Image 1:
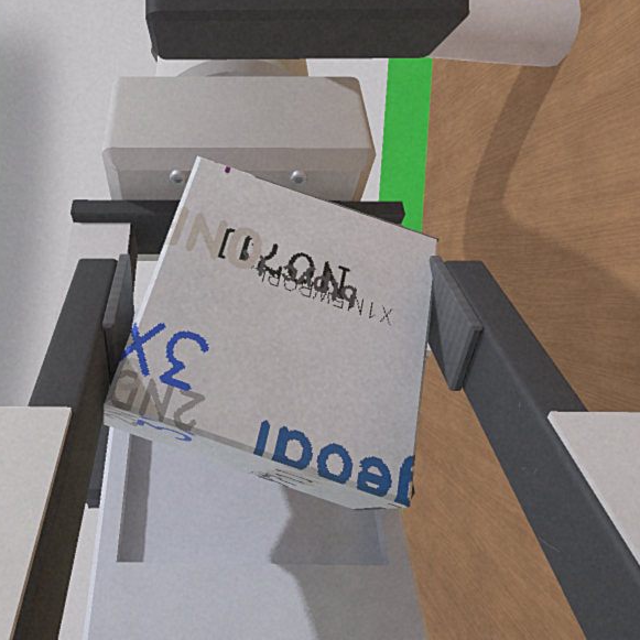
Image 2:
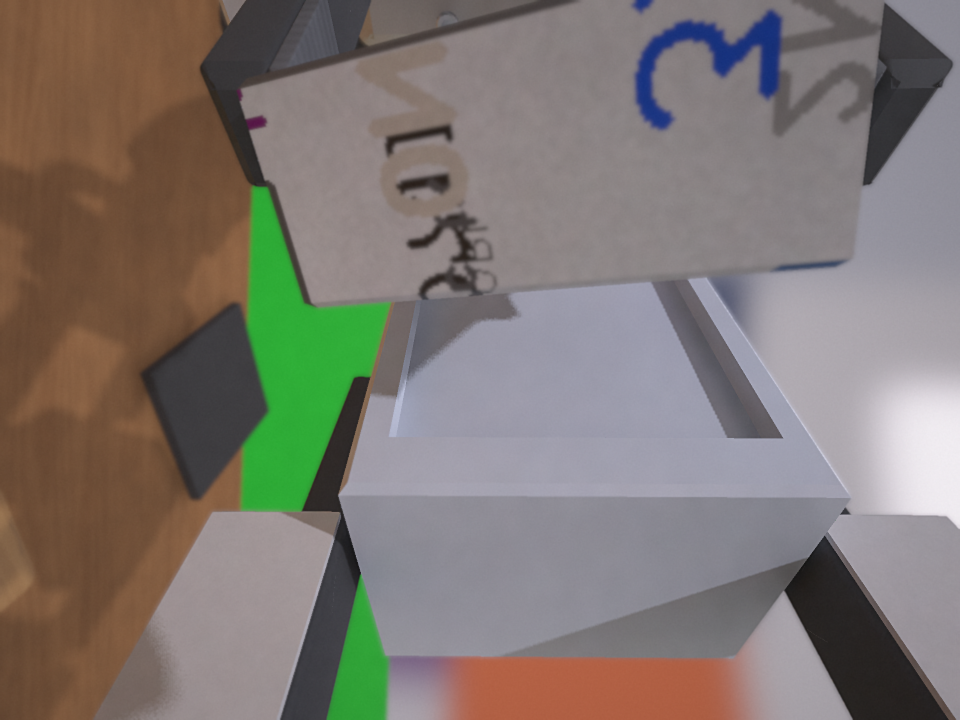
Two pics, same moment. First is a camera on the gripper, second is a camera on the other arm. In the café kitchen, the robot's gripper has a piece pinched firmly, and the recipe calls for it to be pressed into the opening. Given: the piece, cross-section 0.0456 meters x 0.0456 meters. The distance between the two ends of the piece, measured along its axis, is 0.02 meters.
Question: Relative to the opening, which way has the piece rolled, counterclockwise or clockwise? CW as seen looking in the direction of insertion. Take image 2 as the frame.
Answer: Clockwise
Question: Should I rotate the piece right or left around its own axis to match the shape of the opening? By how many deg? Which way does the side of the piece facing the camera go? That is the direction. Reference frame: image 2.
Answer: Right, 14.8 deg
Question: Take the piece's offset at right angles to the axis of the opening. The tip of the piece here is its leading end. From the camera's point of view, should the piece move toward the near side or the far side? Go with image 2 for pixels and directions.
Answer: Toward the far side.
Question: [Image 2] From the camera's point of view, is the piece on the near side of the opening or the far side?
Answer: The near side.
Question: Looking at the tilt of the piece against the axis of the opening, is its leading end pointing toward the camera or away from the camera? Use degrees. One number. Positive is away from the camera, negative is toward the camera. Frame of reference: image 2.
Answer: -13.8
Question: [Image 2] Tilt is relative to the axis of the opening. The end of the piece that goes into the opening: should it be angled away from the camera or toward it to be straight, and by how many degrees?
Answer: Away from the camera, 13.8°
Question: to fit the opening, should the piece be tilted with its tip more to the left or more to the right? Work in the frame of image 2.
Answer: left
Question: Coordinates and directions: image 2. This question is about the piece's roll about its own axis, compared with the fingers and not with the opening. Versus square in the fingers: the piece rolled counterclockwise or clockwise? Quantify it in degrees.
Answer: Clockwise, 16.1 deg
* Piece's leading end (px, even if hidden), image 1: (261, 345)
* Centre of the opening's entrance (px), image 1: (247, 432)
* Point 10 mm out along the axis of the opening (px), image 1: (249, 410)
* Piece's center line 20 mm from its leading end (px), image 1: (292, 310)
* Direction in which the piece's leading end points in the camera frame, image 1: [-0.15, 0.44, 0.89]
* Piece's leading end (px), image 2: (569, 236)
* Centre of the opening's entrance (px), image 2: (562, 324)
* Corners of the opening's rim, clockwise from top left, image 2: (425, 254), (672, 254), (783, 438), (388, 436)
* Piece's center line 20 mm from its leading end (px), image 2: (550, 49)
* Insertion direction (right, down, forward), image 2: [0.00, 0.78, 0.63]
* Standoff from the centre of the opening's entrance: 19 mm
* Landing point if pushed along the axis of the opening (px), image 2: (555, 358)
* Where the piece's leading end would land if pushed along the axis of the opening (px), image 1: (254, 393)
